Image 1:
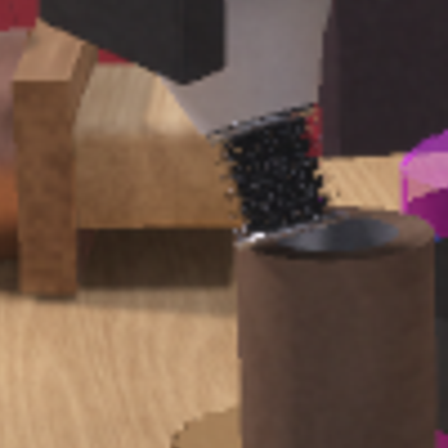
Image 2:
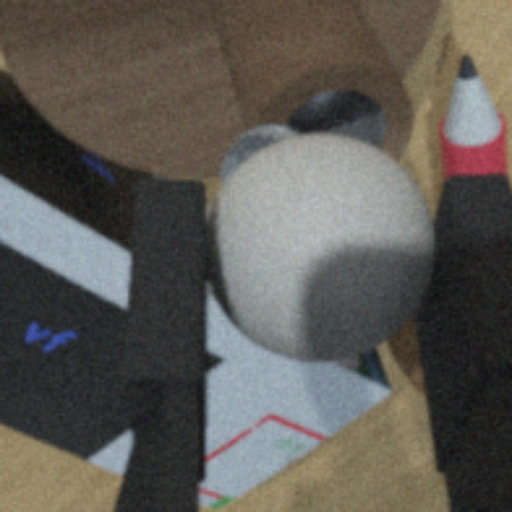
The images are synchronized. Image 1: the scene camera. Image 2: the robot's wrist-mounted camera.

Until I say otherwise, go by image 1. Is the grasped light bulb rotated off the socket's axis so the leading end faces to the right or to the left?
right
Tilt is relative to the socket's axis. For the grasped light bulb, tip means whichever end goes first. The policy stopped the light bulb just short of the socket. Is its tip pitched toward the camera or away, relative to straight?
Its tip is pitched toward the camera.
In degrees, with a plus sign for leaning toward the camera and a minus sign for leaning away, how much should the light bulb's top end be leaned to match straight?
+16°
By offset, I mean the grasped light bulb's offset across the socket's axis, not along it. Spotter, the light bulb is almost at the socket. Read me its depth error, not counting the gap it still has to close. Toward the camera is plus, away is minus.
+9 mm
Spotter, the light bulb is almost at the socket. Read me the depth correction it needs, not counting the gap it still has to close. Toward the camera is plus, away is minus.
-9 mm
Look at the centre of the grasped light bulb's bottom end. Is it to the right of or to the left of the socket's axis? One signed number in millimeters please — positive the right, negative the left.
-5
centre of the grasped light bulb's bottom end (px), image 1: (292, 235)
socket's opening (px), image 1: (334, 233)
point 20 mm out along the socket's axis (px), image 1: (331, 69)
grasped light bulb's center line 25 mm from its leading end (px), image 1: (234, 28)
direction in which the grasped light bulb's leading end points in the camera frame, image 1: [0.27, 0.96, 0.03]
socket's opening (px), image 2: (334, 134)
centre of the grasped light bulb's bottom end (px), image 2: (268, 169)
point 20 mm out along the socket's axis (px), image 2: (373, 228)
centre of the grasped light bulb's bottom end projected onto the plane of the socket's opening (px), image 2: (265, 159)
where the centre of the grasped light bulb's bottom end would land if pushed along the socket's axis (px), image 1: (293, 255)
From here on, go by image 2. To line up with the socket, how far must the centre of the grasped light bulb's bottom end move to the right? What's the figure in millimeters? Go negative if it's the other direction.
10
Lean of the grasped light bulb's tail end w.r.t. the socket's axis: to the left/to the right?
right
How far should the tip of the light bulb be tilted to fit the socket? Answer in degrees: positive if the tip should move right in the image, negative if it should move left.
+7°
